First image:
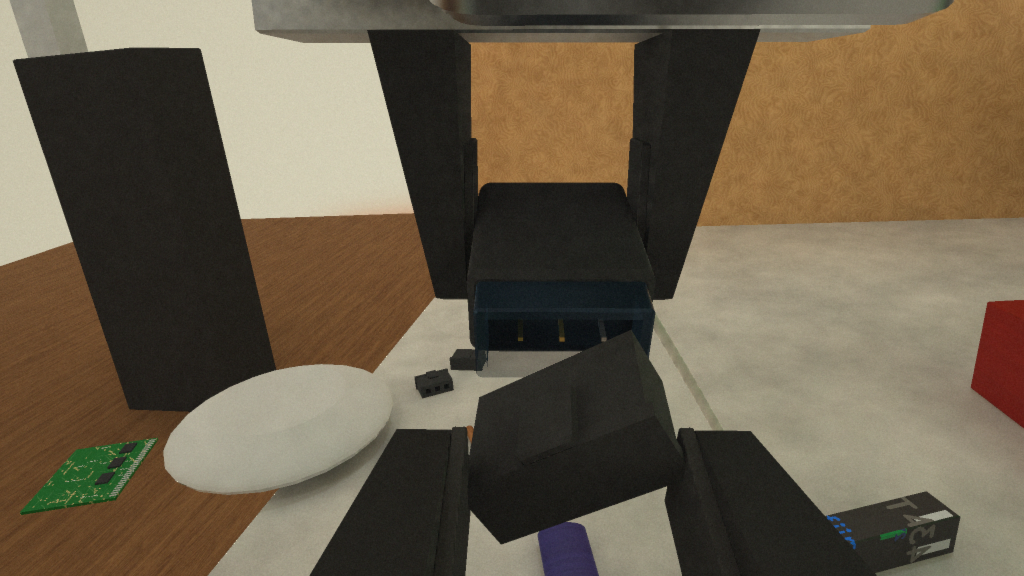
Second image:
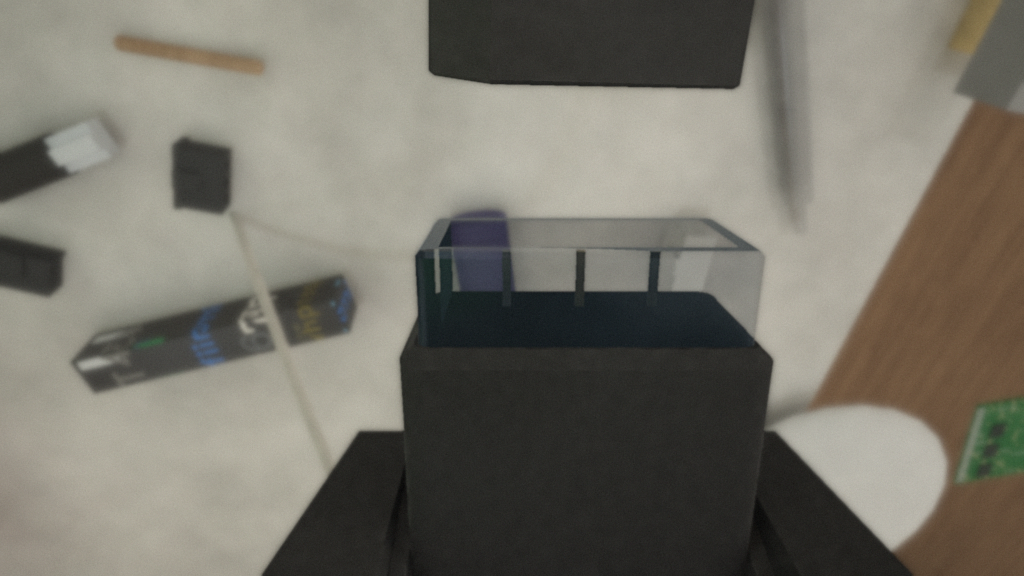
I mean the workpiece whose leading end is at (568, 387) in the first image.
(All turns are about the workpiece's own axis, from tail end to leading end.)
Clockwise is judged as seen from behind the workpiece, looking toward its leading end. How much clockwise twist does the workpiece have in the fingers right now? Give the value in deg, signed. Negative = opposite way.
-31
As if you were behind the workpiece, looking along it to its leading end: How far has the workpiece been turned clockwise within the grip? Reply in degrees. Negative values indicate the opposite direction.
-31
